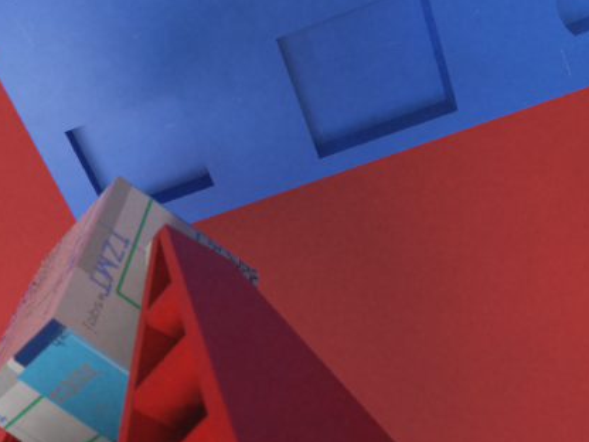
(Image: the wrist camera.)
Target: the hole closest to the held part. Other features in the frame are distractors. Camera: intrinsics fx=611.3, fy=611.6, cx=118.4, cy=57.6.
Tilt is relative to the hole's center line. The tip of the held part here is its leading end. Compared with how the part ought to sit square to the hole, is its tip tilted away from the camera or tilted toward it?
Toward it
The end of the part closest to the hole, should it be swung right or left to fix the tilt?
It should be swung left.
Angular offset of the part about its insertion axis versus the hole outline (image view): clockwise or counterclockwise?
counterclockwise
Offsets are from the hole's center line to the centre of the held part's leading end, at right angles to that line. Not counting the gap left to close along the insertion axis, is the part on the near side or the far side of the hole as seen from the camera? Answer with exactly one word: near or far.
near
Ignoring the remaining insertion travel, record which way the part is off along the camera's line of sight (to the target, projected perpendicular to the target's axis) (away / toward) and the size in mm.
Toward, 7.8 mm
